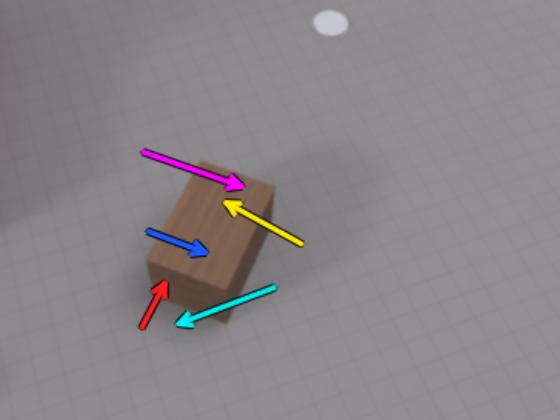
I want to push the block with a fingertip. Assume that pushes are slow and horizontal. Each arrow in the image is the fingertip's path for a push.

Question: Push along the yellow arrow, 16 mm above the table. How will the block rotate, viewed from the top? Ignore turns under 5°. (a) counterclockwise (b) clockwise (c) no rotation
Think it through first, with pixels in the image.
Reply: The push goes from (301, 243) to (226, 202).
In the image, it goes mostly left.
The center of mass is at (213, 241).
The push's line passes above the center of mass.
Pushing left, above the center of mass, turns it counterclockwise.
Answer: a
